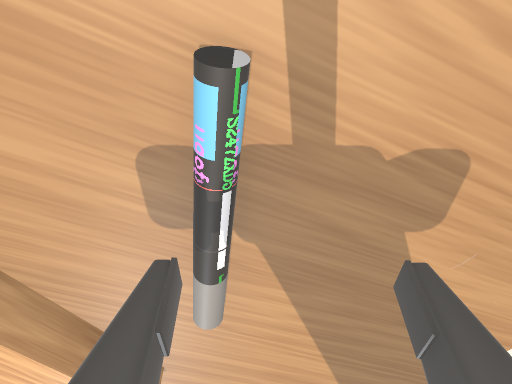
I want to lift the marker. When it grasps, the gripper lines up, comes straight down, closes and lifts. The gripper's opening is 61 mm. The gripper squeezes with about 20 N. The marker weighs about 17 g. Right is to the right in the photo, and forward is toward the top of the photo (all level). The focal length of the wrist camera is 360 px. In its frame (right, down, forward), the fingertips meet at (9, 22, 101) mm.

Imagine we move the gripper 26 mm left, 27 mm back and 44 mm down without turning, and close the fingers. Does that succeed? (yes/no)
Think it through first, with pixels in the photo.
Open fingertips: (144, 224) and (289, 225)
Their height above the table: 5 mm
Way in: clear.
The fingers overlap it by 11 mm from their tips.
Width at the pads: 16 mm
Once gripped, the pads press on it head-on.
Weight: about 17 g
Center of mass: (212, 226), 2 mm horizontally from the middle of where it's gripped
The pads can hold that.
Answer: yes
